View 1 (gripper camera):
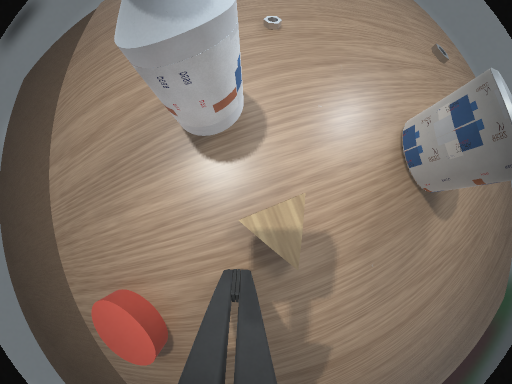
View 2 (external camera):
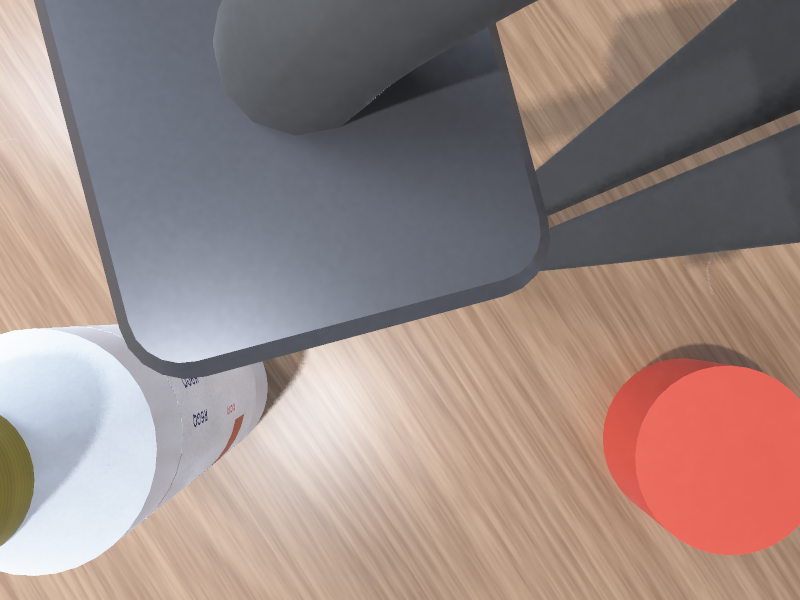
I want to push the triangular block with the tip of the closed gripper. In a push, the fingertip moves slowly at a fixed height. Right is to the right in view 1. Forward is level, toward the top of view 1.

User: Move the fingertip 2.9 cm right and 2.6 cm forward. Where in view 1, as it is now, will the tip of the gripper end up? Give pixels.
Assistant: [284, 233]

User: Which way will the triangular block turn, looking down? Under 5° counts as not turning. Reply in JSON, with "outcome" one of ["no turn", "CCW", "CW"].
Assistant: {"outcome": "CCW"}

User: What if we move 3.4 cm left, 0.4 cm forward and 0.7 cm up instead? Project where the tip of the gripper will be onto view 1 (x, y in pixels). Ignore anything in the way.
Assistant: [182, 266]
